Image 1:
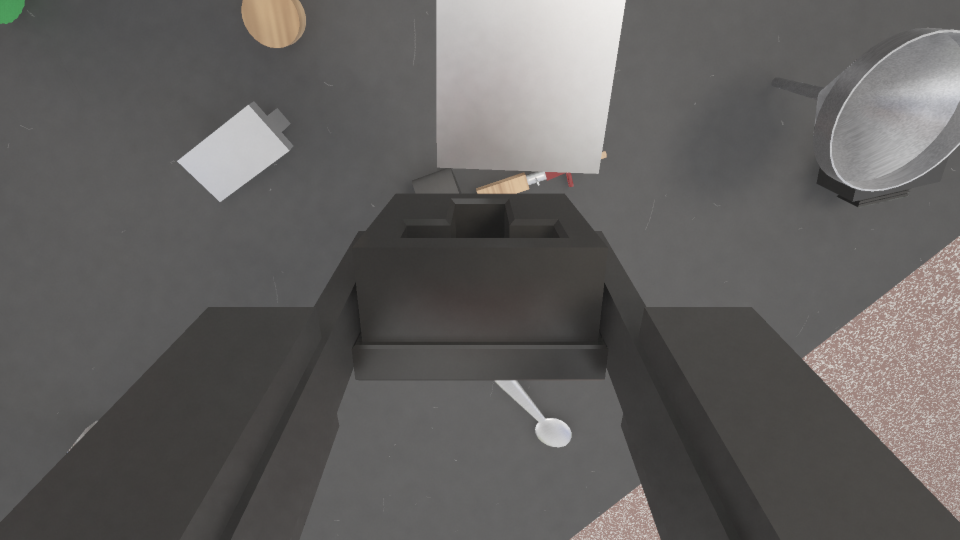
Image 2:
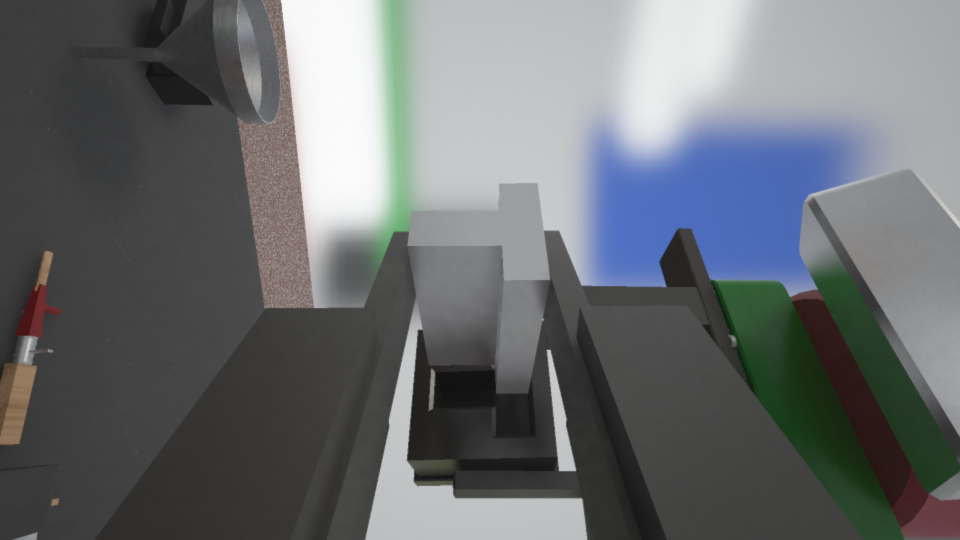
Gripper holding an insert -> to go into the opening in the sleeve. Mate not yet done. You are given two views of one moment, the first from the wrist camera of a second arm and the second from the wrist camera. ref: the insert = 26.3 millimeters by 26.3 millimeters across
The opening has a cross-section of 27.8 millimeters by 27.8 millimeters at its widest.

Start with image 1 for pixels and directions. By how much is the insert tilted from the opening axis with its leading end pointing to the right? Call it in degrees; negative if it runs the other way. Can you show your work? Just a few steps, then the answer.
Leading end at x=512, y=153
20 mm back along its center line: x=521, y=33
If it were straight, that would be at x=515, y=33
The difference has a component of 5.0 px to the right
At about 5.91 px/mm, that's 5.0 / 5.91 = 0.8 mm
Its back end leans asin(0.8 / 20) = 2° that way, so its leading end points to the left
=> -2
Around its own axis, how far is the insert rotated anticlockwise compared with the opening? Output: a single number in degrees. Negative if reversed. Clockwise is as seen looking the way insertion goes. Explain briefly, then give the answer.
Across its leading end, its midline runs from x=442, y=150 to x=582, y=156
Matched to the opening, that would run from x=442, y=150 to x=582, y=156
So it's rolled about 0°
=> 0
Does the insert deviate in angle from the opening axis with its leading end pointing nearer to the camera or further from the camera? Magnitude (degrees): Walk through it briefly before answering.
If it were straight, the insert would be seen about 83° from end-on
It's seen about 78° from end-on
Its back end leans 83 - 78 = 5° nearer to the camera, so its leading end points further from the camera
=> Further, 5 degrees
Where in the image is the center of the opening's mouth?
x=480, y=215
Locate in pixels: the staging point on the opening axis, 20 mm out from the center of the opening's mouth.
x=480, y=107
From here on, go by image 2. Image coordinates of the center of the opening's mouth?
x=480, y=386
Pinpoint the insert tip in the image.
x=477, y=349
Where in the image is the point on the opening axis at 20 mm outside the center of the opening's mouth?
x=474, y=356
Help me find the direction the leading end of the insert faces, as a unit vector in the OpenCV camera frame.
[0.00, 0.62, 0.78]
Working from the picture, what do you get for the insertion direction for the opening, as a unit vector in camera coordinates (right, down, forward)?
[0.08, 0.59, 0.81]
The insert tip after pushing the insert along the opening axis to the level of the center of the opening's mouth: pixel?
x=480, y=367
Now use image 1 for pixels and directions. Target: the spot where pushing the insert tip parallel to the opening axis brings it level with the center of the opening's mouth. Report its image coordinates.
x=511, y=215
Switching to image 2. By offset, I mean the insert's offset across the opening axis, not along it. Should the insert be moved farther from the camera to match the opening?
No
